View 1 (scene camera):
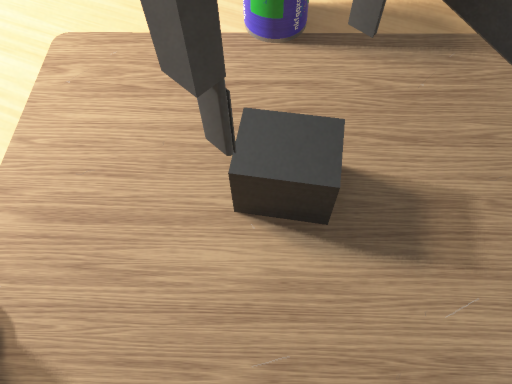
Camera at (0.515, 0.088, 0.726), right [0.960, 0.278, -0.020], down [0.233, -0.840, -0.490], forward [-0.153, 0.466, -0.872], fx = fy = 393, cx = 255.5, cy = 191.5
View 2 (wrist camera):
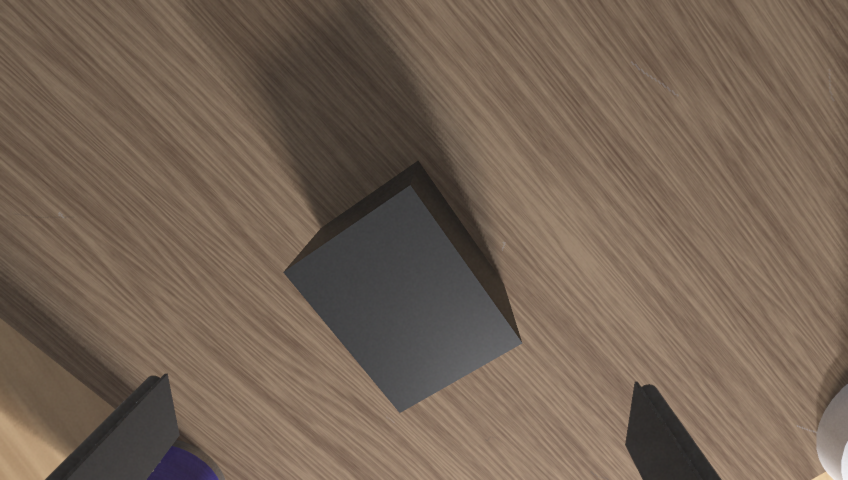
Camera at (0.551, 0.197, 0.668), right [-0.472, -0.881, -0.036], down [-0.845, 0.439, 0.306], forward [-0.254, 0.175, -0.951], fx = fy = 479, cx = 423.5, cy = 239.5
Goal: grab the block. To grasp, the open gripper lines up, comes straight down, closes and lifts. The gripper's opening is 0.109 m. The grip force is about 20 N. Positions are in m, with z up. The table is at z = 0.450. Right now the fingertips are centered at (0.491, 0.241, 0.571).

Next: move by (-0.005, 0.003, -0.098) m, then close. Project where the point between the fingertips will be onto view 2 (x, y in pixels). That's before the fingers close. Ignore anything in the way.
(417, 275)

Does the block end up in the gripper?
Yes

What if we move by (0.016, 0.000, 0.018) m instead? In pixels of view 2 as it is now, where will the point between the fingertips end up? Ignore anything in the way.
(349, 407)

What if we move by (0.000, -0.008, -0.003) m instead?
(427, 389)

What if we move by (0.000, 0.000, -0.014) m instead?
(402, 376)

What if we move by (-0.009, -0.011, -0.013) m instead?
(455, 385)
